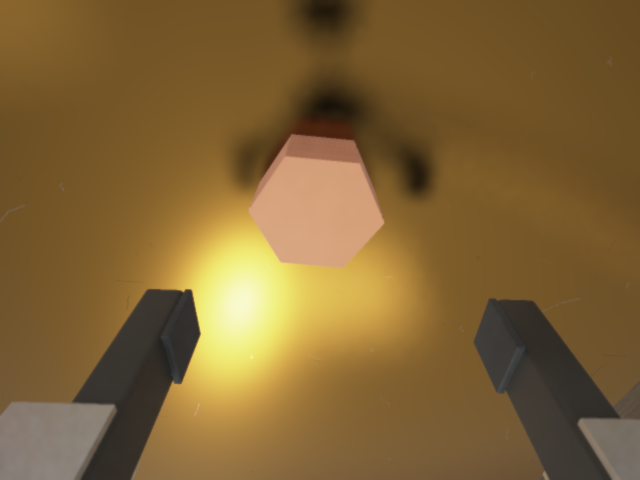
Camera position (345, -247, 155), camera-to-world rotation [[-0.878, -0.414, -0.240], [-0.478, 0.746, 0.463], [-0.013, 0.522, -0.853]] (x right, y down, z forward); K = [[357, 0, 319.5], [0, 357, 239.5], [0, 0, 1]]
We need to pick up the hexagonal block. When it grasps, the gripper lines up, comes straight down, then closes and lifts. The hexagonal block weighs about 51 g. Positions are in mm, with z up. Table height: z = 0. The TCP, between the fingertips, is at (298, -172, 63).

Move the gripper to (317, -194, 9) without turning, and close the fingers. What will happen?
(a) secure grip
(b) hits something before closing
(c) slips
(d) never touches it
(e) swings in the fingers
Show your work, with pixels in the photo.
Open fingertips: (207, 176) and (435, 183)
Their height above the table: 9 mm
Way in: clear.
The fingers overlap it by 20 mm from their tips.
Width at the pads: 53 mm
Once gripped, the pads press on it head-on.
Weight: about 51 g
Center of mass: (317, 201), 7 mm horizontally from the middle of where it's gripped
The pads can hold that.
Answer: a

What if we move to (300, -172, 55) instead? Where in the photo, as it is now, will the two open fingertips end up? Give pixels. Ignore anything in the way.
(197, 295) and (467, 303)

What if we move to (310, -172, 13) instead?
(204, 227) and (419, 234)
